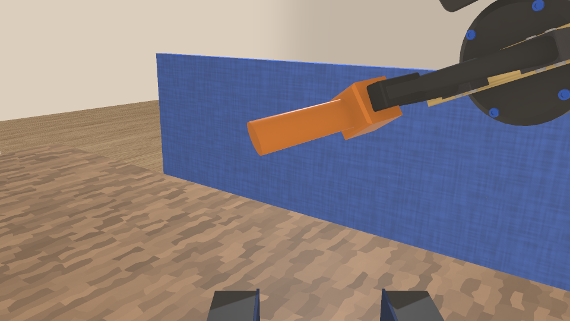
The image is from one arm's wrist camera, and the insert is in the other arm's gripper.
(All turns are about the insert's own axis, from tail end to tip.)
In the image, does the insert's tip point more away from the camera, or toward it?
toward

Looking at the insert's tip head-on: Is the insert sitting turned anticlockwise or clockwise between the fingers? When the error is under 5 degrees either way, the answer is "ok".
anticlockwise

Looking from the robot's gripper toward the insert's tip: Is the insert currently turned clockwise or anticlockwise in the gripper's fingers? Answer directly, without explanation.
clockwise
